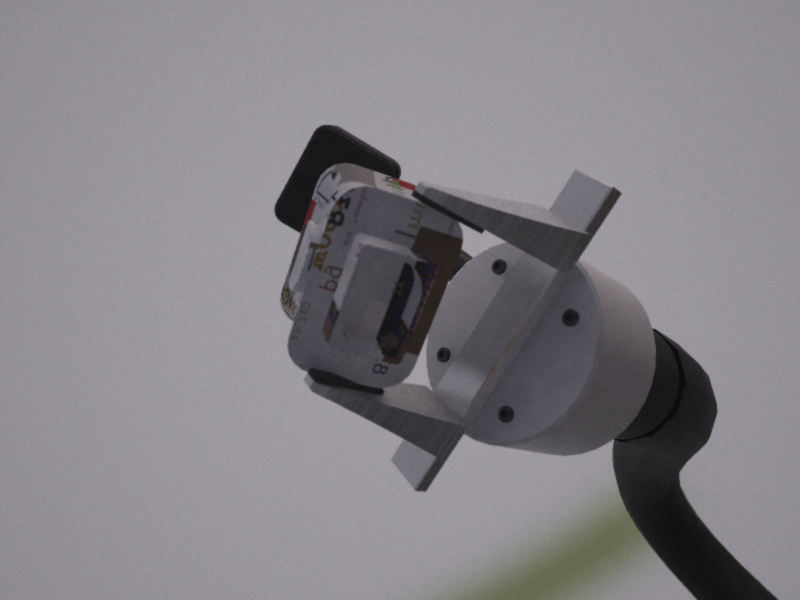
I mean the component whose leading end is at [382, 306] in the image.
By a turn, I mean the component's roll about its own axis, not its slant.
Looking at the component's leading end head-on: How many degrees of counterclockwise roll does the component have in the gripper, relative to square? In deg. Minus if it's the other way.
+11
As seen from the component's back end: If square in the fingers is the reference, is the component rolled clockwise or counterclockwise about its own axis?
Clockwise
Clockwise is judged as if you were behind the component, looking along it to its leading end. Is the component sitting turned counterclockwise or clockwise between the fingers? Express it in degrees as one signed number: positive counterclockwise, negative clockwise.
-11
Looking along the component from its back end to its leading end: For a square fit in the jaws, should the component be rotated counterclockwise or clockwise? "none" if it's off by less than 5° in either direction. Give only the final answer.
Counterclockwise
